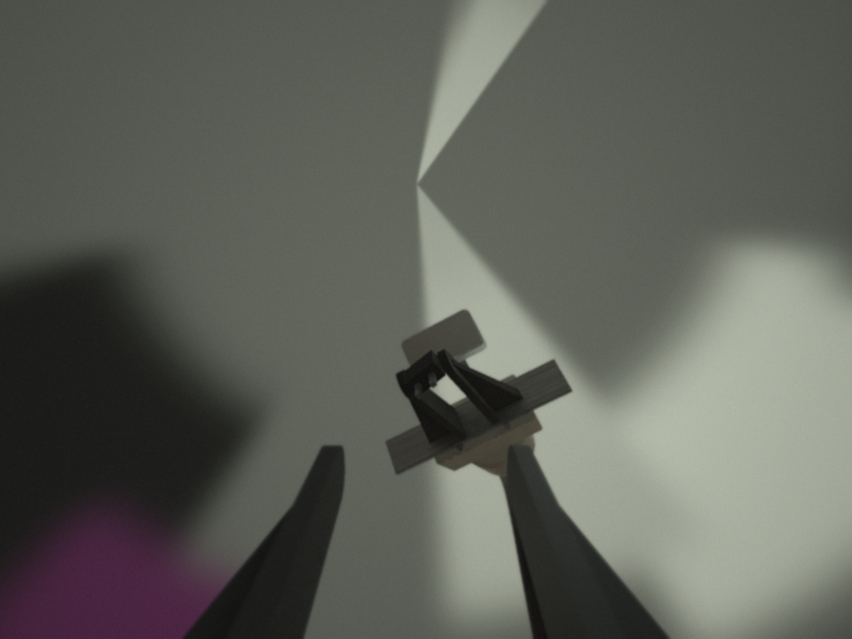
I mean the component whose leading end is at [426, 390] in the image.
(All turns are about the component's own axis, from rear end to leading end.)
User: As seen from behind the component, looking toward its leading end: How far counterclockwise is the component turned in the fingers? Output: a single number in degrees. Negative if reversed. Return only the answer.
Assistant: -11
